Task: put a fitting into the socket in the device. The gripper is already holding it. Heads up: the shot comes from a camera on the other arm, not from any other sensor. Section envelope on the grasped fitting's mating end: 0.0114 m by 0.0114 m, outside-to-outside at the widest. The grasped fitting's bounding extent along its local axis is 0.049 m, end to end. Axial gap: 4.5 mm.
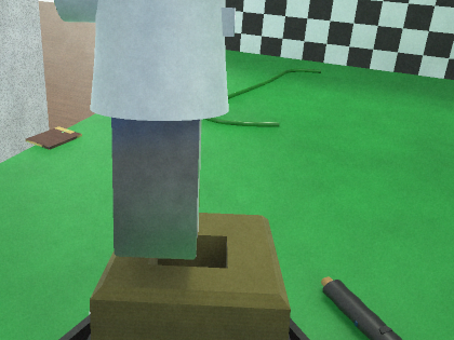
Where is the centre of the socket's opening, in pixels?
(190, 249)

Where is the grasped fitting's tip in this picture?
(159, 242)

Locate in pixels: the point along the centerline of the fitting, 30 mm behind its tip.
(160, 36)

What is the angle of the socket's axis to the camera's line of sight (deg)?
65 deg

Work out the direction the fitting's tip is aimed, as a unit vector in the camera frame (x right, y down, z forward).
[-0.03, 0.97, 0.25]

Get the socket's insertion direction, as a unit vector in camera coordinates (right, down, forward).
[-0.03, 0.97, 0.25]

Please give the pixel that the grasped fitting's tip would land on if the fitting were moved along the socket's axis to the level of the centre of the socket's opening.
(159, 269)

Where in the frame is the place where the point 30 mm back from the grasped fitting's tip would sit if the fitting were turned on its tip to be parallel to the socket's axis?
(160, 36)

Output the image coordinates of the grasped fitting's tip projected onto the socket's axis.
(190, 224)

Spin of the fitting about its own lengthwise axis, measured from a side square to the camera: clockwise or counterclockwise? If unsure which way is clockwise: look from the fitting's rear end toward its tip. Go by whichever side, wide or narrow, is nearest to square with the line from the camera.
clockwise

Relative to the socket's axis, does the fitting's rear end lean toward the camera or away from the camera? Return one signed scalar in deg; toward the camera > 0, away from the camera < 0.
0

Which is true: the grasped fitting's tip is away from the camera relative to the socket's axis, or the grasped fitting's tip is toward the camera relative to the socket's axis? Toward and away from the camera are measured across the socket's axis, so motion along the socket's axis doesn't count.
toward

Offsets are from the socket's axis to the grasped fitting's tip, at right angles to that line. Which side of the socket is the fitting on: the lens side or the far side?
the lens side

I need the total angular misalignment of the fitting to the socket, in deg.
0 deg
